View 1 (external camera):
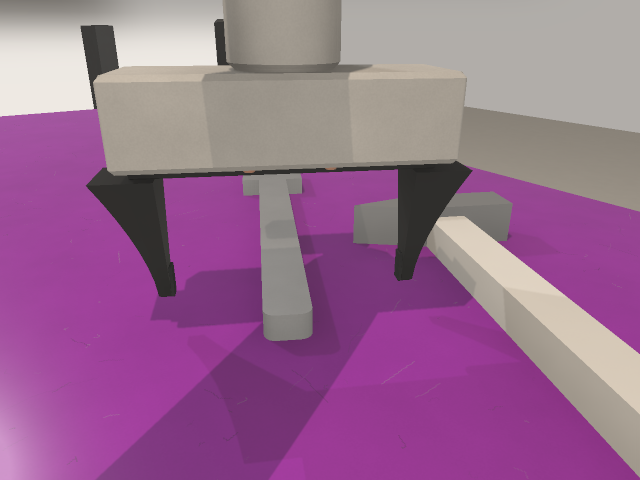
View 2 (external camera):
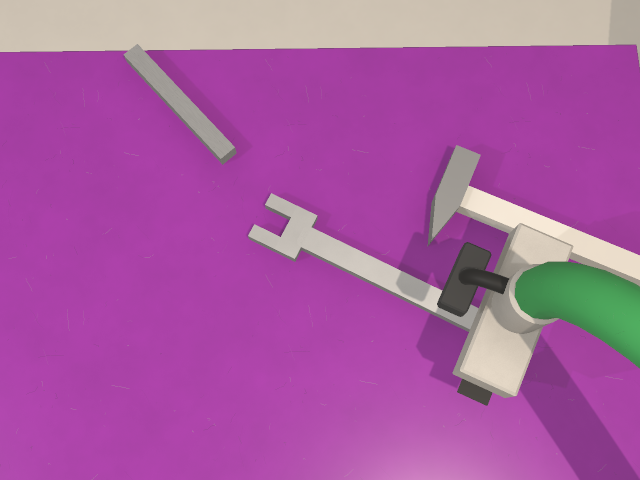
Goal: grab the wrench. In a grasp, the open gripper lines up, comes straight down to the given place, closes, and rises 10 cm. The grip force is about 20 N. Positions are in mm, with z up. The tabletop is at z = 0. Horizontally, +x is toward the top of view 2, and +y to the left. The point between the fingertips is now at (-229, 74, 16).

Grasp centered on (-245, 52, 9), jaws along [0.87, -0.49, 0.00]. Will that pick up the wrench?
No
